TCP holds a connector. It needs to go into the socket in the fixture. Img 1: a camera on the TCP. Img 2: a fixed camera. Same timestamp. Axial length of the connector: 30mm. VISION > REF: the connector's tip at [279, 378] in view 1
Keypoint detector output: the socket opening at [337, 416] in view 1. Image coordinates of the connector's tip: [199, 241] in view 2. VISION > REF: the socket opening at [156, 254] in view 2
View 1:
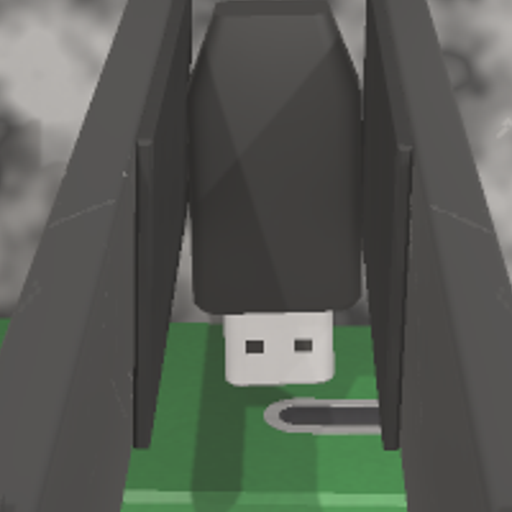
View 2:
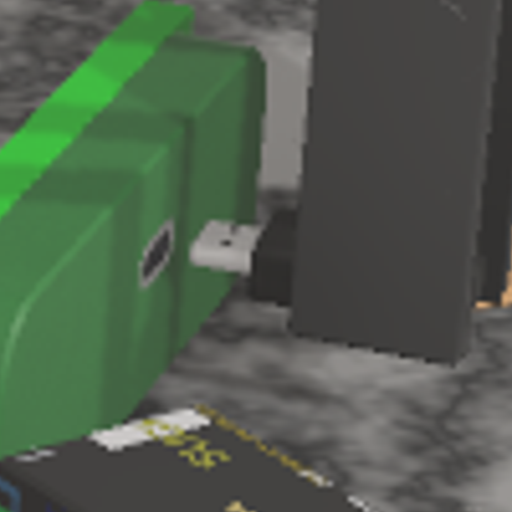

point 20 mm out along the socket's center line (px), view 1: [346, 174]
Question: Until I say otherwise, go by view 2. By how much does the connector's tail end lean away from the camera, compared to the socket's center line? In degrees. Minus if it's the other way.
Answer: 2.4
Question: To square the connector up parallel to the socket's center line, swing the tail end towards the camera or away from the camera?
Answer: towards
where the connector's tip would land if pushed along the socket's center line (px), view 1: [278, 417]
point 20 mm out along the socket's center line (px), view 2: [339, 290]
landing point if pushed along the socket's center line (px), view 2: [169, 236]
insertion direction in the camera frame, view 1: [-0.05, 0.97, 0.24]
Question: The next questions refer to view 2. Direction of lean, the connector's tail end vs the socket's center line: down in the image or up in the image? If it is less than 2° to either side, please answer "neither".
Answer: neither
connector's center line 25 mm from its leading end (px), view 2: [431, 281]
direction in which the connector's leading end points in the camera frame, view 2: [-0.92, -0.17, 0.36]
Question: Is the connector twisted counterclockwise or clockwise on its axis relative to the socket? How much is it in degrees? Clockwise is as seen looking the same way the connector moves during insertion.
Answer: counterclockwise, 1.4°
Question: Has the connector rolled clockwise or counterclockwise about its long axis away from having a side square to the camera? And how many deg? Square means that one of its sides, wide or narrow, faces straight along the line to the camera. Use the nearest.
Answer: Hard to tell from this view: somewhere between 0.0° and 32.0° counterclockwise. I'd look again from closer, or from another side.
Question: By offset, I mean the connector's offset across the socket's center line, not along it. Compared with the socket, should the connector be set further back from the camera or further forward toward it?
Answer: Further forward
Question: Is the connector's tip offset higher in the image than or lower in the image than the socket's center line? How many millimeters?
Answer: higher, 2.2 mm
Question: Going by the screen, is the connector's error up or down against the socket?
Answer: The error is up on the screen.
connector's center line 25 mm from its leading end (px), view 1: [273, 68]
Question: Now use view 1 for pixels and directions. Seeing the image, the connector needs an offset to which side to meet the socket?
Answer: The right
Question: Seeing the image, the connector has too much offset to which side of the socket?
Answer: The left
